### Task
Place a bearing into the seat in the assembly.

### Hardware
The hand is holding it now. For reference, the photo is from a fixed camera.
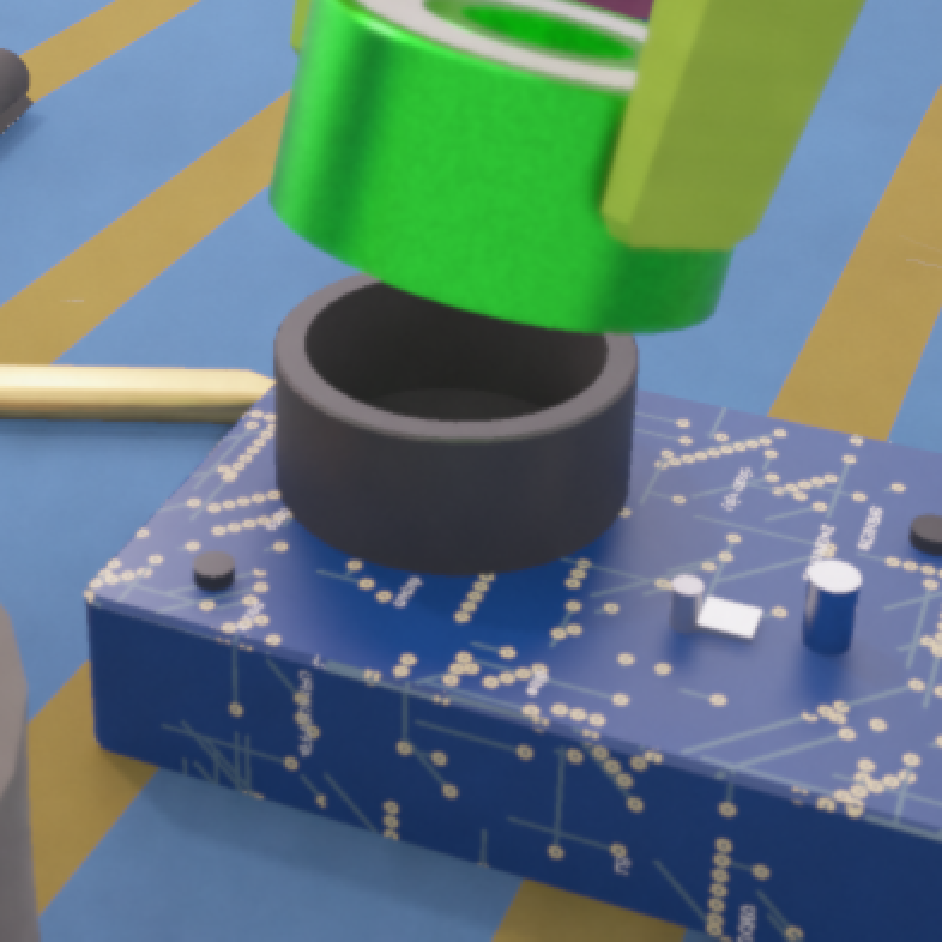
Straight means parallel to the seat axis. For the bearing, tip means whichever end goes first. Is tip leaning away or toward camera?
toward
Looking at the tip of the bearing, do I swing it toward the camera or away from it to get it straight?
Away
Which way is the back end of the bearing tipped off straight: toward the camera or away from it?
The back end is tipped away from the camera.
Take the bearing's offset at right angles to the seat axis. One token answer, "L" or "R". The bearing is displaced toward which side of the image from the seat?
R
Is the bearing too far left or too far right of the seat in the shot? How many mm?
Right, 3.0 mm
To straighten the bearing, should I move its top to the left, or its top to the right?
Top to the left
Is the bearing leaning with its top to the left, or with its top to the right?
Top to the right
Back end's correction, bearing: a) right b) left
b
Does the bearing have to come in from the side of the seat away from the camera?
No
